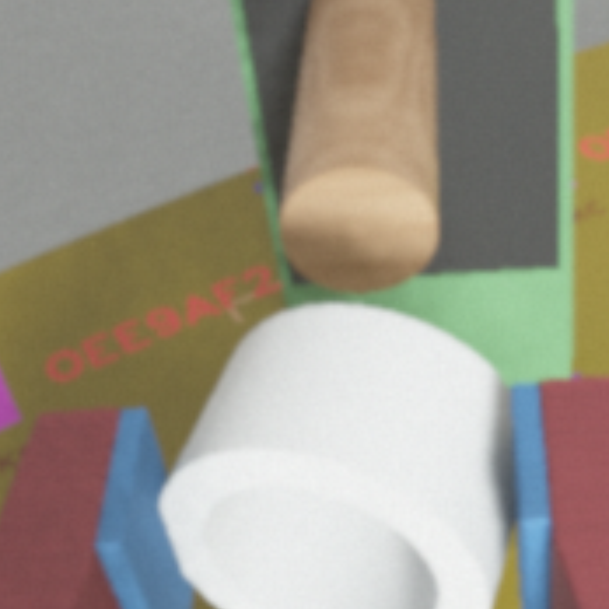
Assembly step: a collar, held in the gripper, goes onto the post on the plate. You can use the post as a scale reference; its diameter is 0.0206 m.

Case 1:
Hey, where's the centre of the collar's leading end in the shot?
(378, 422)

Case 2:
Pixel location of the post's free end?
(358, 232)

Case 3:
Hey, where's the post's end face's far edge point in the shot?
(356, 293)

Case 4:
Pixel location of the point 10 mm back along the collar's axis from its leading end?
(348, 496)

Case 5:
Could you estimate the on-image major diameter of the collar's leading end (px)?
316

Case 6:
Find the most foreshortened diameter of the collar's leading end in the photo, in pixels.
202

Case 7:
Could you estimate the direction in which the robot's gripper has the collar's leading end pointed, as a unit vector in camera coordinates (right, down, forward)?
[0.23, -0.76, 0.61]

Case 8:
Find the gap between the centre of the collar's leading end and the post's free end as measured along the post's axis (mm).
42.1

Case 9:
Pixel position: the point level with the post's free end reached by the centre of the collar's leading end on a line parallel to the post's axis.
(385, 183)

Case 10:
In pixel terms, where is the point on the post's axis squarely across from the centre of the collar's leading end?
(346, 474)

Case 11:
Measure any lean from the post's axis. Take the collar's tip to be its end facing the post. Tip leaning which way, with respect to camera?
Toward the camera.

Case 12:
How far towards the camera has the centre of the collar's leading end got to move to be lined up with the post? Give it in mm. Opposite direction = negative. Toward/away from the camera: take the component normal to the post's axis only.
-8.0

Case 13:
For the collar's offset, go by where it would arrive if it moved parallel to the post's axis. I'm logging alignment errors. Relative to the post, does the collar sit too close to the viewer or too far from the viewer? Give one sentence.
It sits too close to the viewer.

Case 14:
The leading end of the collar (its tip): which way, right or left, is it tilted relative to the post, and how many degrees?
Right, 16°

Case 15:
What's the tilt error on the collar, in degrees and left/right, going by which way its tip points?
16° right
